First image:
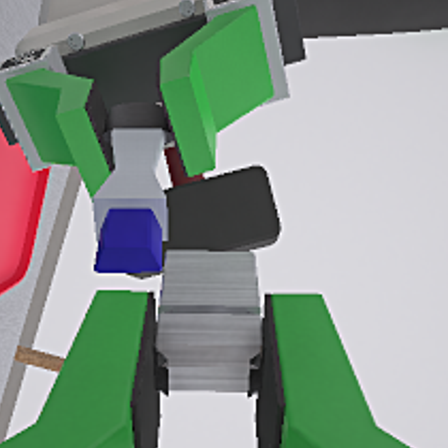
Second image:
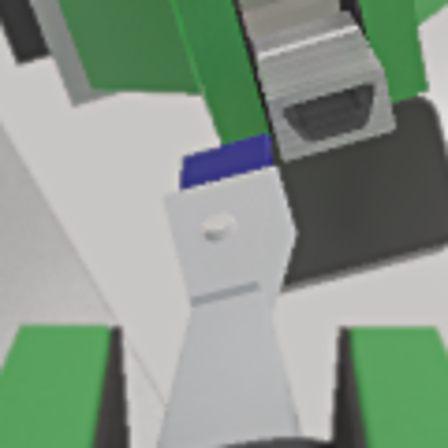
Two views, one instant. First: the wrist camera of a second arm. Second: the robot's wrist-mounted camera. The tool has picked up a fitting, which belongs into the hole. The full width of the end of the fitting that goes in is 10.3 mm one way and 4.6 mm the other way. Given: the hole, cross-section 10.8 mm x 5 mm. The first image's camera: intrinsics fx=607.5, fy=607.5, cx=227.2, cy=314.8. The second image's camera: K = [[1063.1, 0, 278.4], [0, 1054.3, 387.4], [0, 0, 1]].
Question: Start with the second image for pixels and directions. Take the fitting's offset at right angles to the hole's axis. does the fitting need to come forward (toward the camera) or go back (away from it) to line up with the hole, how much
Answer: forward, 2 mm
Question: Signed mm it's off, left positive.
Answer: 12 mm
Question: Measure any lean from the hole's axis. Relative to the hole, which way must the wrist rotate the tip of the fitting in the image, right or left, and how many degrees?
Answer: Left, 4 degrees
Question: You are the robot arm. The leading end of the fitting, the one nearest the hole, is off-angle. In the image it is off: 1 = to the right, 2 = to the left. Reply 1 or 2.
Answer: 1
